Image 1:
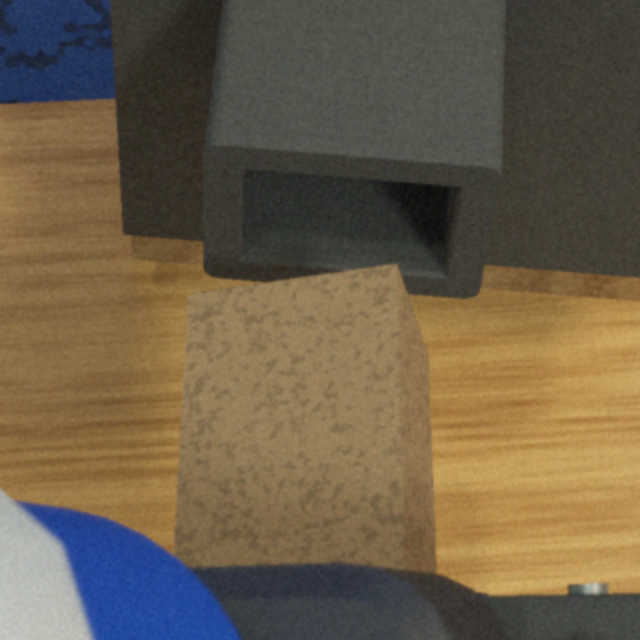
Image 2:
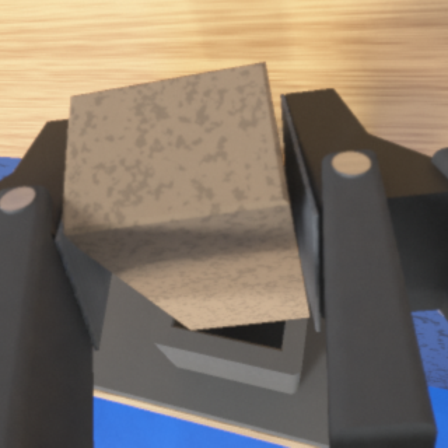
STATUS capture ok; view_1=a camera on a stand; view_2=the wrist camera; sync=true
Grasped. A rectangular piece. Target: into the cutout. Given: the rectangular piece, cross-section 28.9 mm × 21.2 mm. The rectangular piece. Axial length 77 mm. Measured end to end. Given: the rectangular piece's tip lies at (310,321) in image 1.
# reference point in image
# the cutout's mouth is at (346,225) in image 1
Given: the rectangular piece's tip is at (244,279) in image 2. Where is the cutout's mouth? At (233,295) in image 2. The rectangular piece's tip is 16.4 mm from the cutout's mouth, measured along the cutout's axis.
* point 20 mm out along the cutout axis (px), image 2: (228,273)
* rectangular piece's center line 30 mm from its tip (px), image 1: (308,509)
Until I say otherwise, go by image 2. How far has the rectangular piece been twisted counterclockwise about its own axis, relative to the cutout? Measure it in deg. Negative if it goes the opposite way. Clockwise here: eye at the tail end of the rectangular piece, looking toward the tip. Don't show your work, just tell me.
16.5
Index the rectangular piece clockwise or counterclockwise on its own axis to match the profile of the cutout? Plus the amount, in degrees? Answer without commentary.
clockwise, 16.5°
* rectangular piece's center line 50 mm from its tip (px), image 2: (206,212)
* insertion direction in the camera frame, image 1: [0.08, -0.80, 0.60]
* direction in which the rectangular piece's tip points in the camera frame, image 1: [0.02, -0.75, 0.66]
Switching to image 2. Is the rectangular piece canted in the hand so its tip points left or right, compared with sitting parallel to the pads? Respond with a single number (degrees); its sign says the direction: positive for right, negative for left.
5.2
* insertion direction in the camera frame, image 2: [0.13, 0.56, 0.82]
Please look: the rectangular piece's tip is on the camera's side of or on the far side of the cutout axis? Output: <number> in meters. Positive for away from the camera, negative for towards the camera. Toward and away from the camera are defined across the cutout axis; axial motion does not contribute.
-0.001
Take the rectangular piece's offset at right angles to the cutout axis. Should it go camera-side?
No.
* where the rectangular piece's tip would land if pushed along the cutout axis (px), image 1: (318,223)
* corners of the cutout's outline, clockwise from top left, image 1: (243,171), (458,188), (444,276), (241,259)
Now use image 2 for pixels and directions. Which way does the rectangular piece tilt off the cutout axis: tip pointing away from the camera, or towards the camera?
away
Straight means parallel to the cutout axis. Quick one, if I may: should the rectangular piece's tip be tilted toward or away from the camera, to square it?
Toward
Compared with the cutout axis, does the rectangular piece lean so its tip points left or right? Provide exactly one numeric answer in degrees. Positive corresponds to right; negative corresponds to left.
5.1
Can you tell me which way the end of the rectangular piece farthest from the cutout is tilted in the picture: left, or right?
Left
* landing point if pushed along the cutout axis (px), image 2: (248,297)
